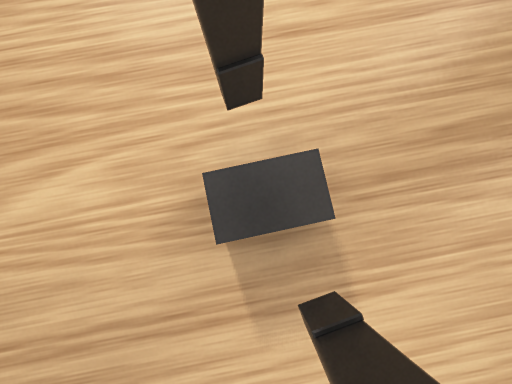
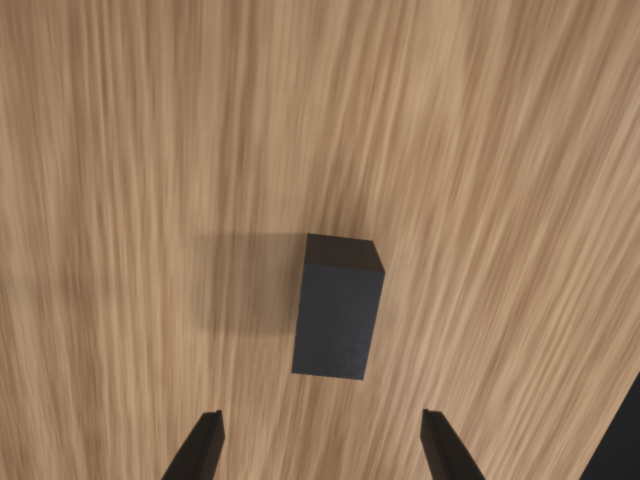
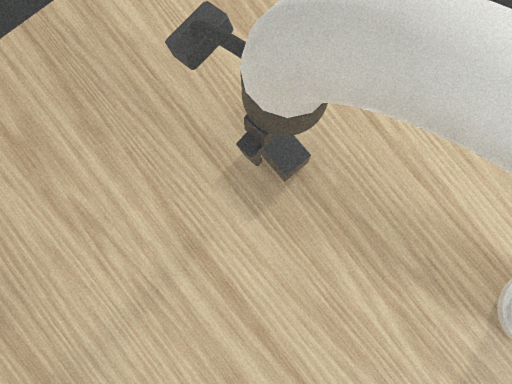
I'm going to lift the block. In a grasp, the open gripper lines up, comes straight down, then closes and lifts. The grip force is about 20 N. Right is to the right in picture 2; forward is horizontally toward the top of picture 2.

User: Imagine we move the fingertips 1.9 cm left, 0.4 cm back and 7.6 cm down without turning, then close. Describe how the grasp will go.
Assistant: A finger hits the block on the way in.

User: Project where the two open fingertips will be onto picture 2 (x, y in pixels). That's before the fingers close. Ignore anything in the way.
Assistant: (225, 312) and (348, 311)
